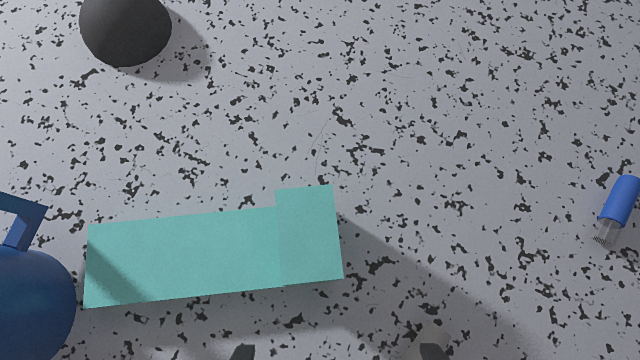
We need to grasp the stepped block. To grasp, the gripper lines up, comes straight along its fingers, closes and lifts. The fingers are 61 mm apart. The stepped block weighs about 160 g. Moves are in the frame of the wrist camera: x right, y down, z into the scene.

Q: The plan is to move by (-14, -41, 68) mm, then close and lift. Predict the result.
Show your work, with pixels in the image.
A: Open fingertips: (250, 219) and (361, 219)
Their height above the table: 41 mm
Way in: clear.
The fingers overlap it by 18 mm from their tips.
Width at the pads: 31 mm
Once gripped, the pads press on it about 5° from head-on.
Weight: about 160 g
Center of mass: (242, 249)
The pads can hold that.
Answer: It's held firmly, and lifts cleanly.
